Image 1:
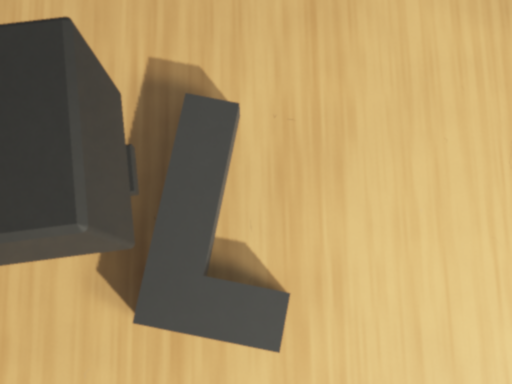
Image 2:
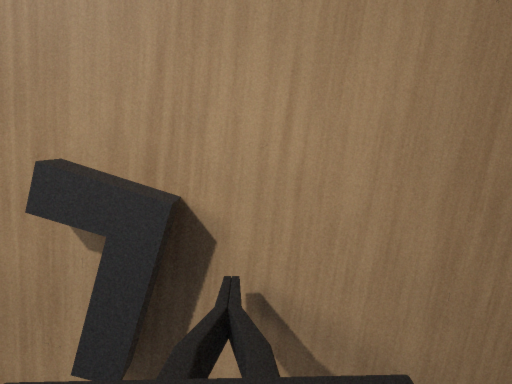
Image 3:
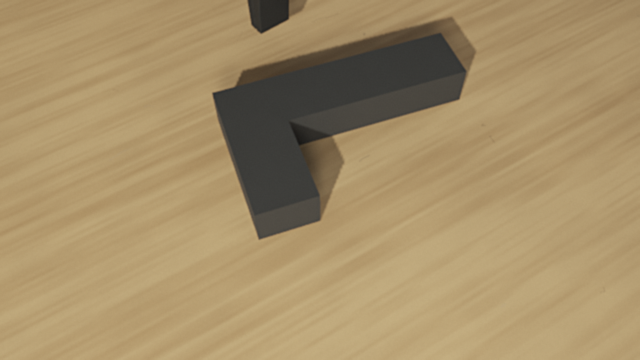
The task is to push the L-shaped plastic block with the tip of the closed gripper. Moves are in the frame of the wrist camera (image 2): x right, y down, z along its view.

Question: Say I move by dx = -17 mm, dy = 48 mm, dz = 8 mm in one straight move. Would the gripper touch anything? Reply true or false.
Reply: false

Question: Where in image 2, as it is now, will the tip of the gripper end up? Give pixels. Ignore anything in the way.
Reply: (204, 364)

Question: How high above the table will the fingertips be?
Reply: 12 mm
